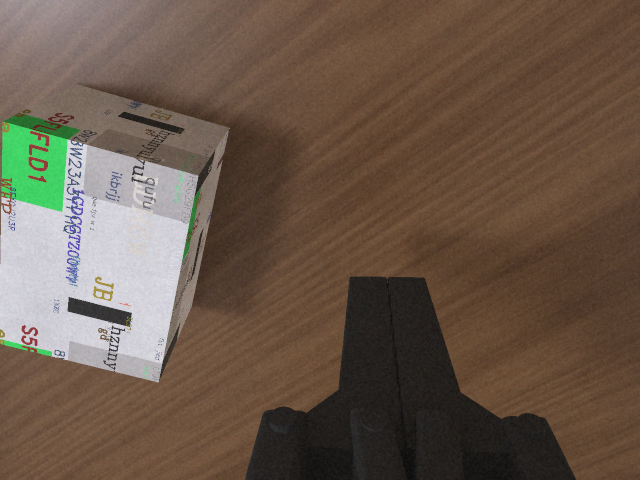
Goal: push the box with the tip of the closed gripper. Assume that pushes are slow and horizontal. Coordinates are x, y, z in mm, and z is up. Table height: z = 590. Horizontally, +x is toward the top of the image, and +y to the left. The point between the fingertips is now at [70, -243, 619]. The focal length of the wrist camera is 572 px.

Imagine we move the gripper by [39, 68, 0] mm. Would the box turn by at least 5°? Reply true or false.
true

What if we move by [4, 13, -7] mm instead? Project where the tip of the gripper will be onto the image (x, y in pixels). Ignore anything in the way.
[334, 270]

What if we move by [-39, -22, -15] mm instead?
[451, 380]

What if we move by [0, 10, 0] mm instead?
[345, 297]

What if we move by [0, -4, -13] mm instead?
[400, 271]

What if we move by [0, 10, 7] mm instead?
[346, 313]
